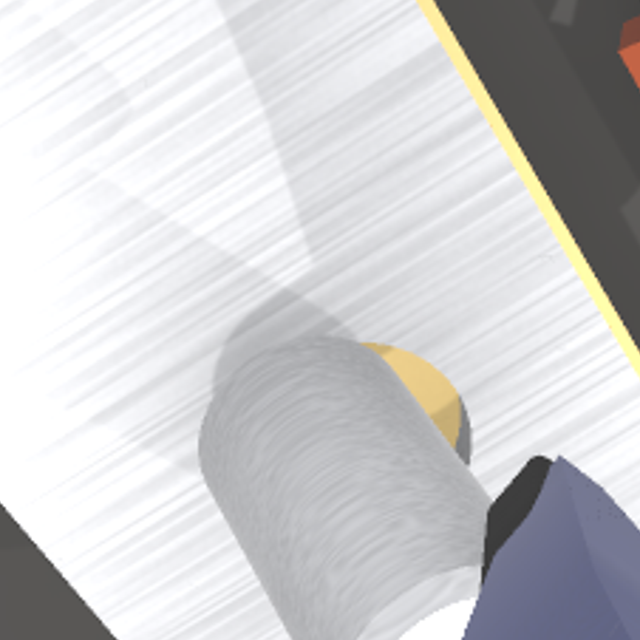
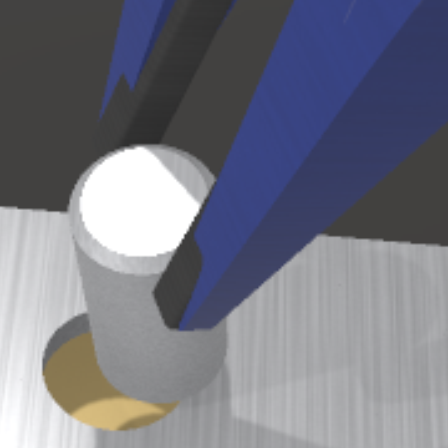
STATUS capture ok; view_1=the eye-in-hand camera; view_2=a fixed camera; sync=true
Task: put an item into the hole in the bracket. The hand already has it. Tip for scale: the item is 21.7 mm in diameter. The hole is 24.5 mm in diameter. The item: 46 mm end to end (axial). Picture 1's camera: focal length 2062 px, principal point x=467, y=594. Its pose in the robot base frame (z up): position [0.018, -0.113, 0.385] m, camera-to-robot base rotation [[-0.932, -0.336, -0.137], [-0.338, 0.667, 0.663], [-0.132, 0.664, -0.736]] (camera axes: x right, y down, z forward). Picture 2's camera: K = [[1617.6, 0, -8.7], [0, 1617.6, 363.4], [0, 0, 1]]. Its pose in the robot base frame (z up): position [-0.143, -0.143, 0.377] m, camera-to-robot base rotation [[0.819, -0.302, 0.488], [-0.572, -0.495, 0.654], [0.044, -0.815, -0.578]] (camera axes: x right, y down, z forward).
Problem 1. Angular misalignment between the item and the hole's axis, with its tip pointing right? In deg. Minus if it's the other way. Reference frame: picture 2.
+7
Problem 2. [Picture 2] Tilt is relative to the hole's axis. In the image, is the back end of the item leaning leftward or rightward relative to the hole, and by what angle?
Leftward, 7°
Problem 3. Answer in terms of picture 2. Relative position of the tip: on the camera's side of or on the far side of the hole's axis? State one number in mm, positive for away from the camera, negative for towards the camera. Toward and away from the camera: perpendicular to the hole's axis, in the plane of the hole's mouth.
+3
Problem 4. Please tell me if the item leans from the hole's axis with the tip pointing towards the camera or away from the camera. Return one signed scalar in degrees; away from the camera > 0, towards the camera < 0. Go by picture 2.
+9
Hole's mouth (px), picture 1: x=354, y=452
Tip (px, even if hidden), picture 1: x=299, y=426
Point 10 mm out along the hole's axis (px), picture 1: x=368, y=499
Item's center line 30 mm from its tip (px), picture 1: x=403, y=586
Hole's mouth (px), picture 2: x=115, y=367
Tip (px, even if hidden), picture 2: x=161, y=349
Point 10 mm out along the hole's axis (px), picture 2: x=119, y=333
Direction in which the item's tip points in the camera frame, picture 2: [0.15, 0.44, 0.88]
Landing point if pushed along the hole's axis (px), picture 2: x=159, y=359
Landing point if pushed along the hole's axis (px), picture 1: x=295, y=412
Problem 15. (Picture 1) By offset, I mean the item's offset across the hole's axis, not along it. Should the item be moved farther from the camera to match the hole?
Yes
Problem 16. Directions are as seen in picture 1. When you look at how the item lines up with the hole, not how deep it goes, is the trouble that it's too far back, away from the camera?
No
